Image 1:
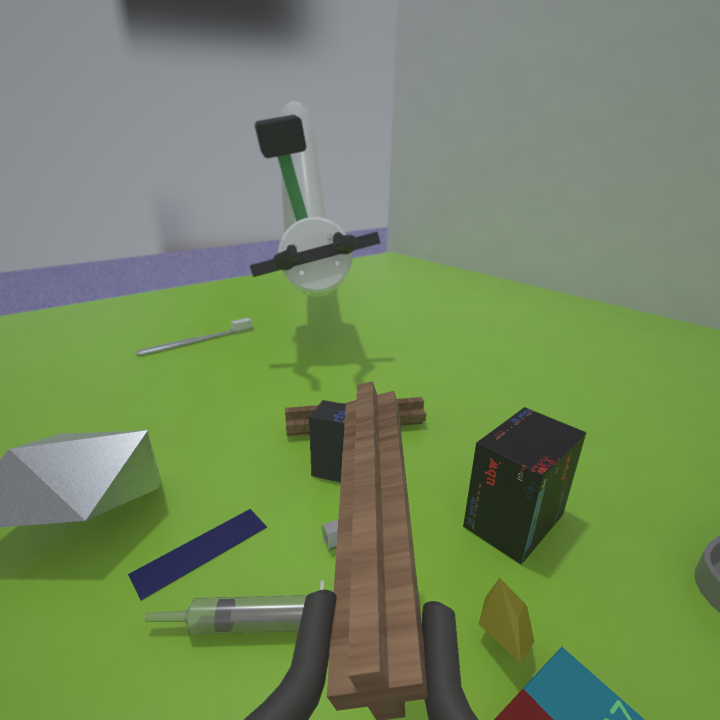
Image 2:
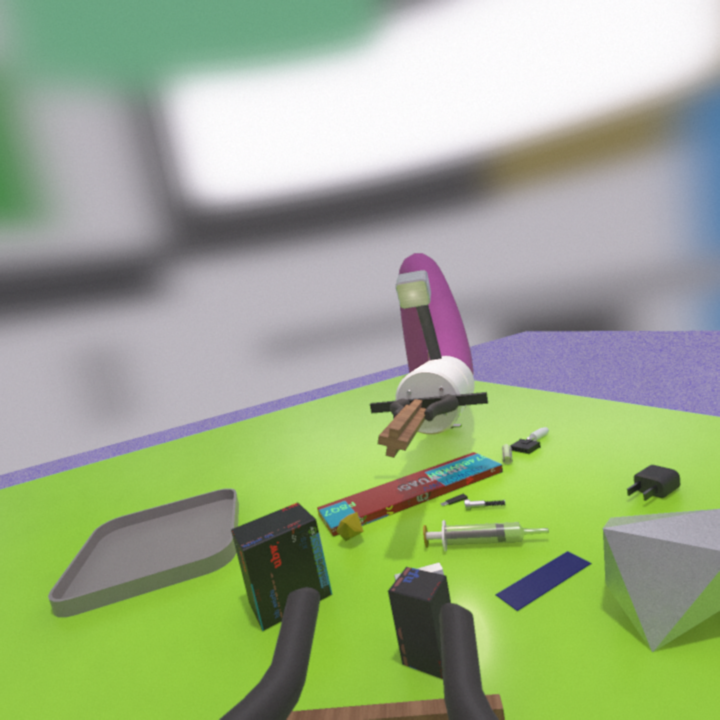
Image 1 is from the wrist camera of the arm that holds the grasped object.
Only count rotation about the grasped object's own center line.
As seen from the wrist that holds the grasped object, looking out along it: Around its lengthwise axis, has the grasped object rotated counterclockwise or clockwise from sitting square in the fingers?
counterclockwise
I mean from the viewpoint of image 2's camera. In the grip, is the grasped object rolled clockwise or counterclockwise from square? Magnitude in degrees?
18° clockwise
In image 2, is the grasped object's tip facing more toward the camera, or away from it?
toward
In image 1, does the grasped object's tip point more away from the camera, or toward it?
away
